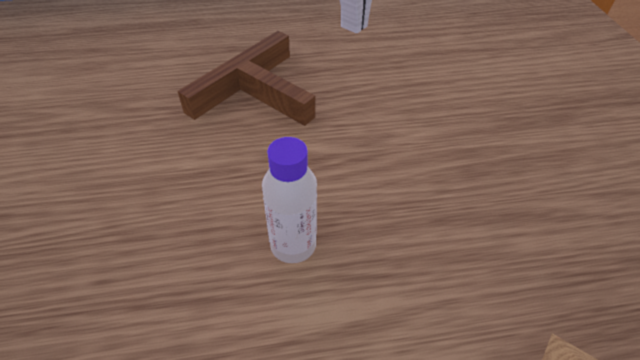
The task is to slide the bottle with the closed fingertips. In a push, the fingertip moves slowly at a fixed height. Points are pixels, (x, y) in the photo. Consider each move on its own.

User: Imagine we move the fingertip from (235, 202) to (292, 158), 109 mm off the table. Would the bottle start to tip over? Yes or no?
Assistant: Yes

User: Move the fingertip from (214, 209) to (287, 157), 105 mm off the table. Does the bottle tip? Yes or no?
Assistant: Yes
